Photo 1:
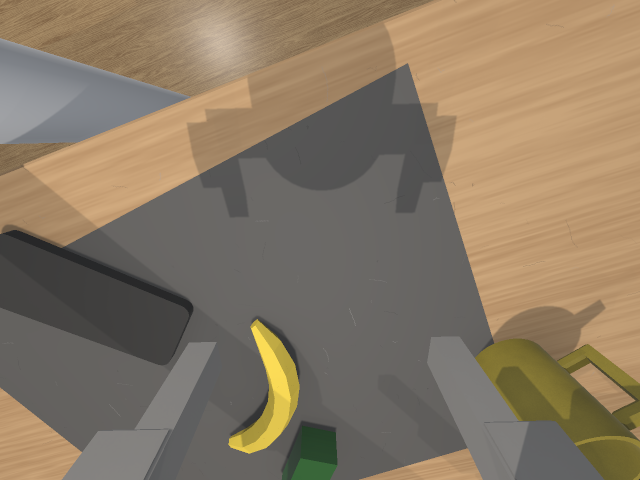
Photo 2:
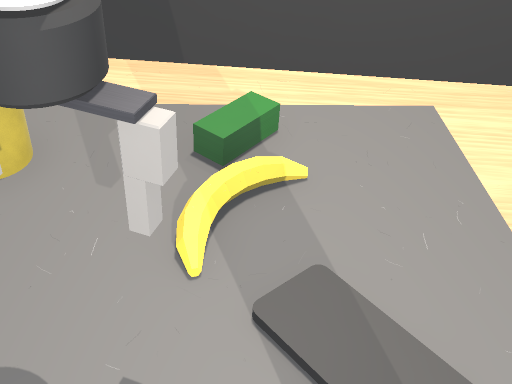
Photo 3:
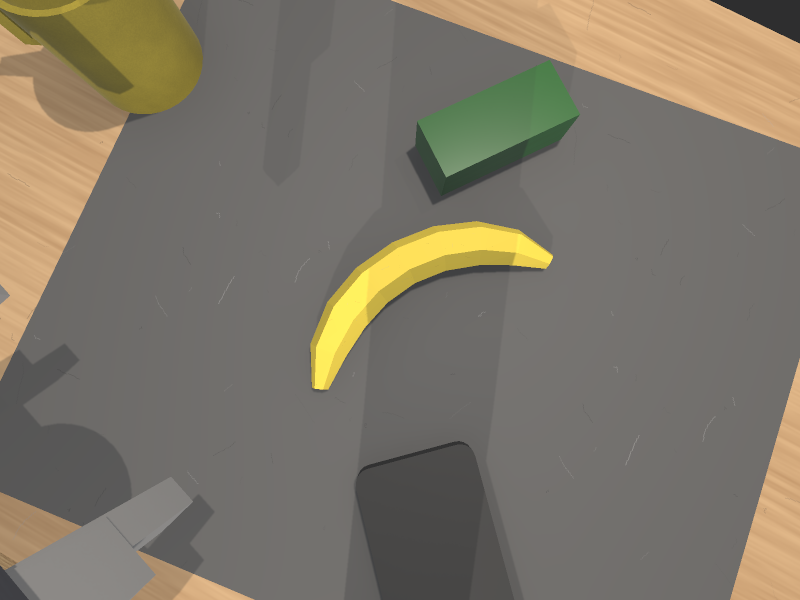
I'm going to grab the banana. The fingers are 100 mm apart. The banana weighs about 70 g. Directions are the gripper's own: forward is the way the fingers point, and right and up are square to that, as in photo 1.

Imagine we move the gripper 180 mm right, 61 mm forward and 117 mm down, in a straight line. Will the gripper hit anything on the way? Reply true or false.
true
